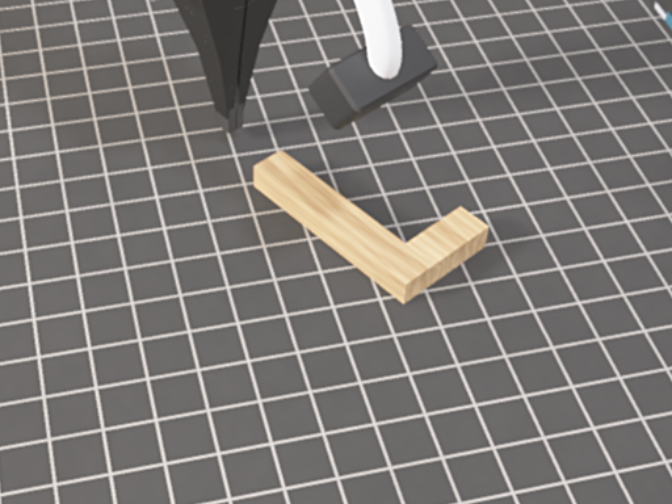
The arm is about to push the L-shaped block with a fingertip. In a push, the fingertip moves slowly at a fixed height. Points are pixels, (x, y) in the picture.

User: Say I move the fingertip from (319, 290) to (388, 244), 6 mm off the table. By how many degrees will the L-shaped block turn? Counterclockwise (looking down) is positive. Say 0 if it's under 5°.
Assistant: 20
